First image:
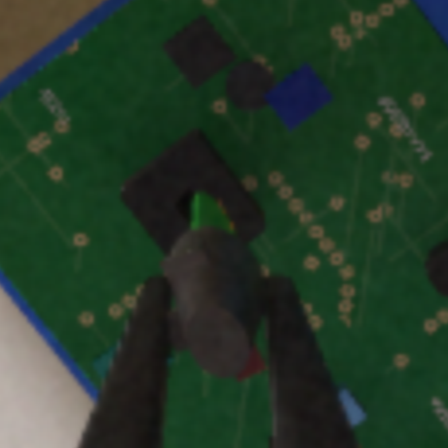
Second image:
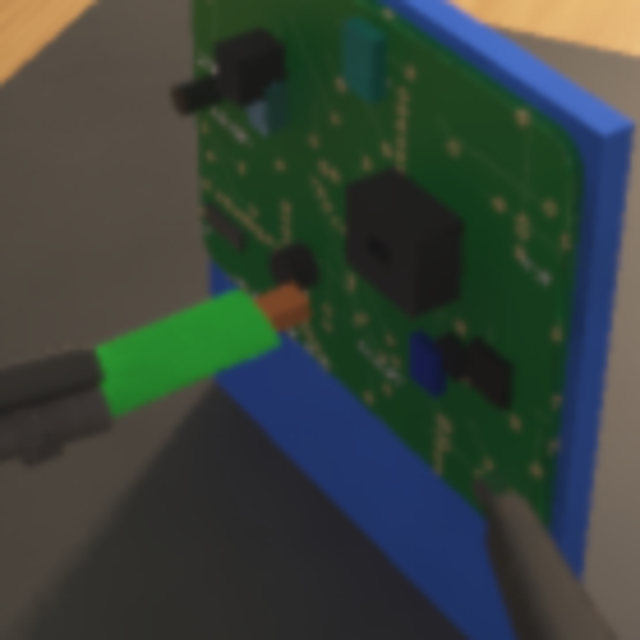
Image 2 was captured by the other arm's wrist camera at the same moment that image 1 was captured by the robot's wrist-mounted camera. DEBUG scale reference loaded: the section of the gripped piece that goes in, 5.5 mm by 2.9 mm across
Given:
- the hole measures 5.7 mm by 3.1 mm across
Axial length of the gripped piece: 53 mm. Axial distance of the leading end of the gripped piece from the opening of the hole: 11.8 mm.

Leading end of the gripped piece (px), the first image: (218, 220)
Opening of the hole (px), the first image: (192, 211)
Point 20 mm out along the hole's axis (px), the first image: (188, 245)
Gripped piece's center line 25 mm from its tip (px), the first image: (218, 268)
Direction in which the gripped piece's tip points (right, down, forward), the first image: [0.00, -0.14, 0.99]
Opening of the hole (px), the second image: (379, 251)
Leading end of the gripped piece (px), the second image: (299, 299)
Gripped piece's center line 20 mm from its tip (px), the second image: (168, 355)
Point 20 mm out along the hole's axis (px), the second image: (250, 303)
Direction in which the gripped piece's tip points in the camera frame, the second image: [0.85, -0.36, 0.40]
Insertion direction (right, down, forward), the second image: [0.85, -0.34, 0.41]
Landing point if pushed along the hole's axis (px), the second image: (373, 268)
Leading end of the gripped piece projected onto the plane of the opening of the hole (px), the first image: (219, 201)
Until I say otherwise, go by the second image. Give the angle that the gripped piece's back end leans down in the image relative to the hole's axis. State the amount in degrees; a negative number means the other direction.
1
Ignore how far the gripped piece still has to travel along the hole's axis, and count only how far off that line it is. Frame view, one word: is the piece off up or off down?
down
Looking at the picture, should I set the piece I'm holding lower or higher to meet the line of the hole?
higher
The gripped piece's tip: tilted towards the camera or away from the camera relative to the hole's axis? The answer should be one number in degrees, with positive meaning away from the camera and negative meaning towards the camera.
-1
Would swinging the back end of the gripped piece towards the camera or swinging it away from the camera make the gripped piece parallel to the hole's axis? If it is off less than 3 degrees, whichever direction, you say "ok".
ok
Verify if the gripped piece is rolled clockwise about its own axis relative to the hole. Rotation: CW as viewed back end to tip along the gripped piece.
Yes
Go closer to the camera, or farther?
Closer.
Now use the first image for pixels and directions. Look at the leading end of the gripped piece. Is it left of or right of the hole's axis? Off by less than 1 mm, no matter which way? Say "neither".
Right
